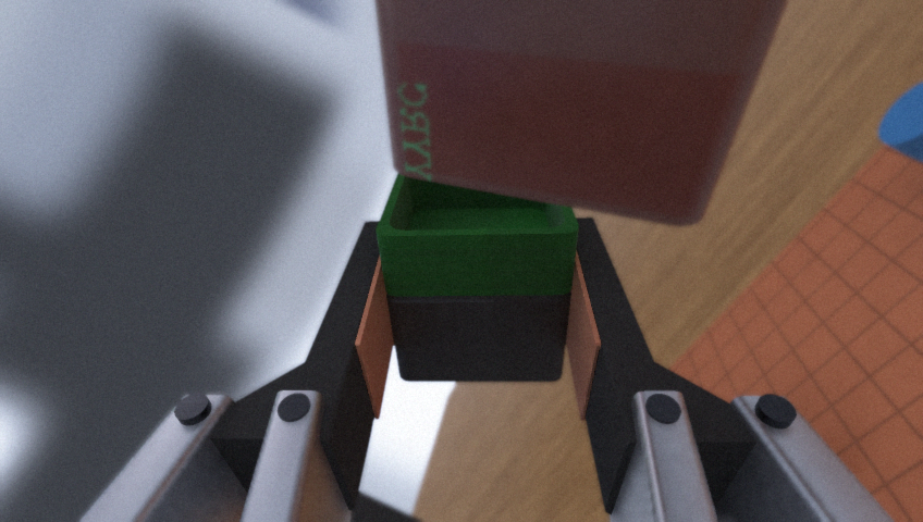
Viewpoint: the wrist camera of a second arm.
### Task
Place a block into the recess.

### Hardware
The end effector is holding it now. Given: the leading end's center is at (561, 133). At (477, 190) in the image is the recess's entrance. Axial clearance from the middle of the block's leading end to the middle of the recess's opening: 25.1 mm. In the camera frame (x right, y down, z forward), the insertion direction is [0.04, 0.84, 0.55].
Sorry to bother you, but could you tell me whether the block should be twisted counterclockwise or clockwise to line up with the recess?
Counterclockwise
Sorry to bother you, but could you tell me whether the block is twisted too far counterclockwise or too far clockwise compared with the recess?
Clockwise
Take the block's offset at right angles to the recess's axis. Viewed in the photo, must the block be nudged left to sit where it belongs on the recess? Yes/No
Yes
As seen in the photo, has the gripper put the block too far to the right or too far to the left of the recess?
It has put it too far to the right.
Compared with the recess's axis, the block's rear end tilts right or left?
right
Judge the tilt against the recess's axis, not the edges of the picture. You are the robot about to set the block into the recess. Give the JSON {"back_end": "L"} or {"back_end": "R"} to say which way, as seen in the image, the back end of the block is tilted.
{"back_end": "R"}
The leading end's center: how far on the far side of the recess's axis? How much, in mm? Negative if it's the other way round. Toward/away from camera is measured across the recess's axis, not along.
-36.6
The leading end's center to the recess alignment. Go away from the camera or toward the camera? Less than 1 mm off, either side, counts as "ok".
away
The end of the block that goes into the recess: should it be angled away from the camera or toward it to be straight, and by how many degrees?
Toward the camera, 6.3°
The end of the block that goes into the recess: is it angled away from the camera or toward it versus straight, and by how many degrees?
Away from the camera, 6.3°
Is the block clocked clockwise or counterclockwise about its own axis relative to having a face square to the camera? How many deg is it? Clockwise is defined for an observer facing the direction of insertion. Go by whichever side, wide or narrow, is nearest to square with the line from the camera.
clockwise, 7.9 deg
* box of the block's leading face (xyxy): [382, 76, 705, 232]
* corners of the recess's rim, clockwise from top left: (409, 163), (547, 159), (568, 227), (386, 230)
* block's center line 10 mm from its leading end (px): (572, 51)
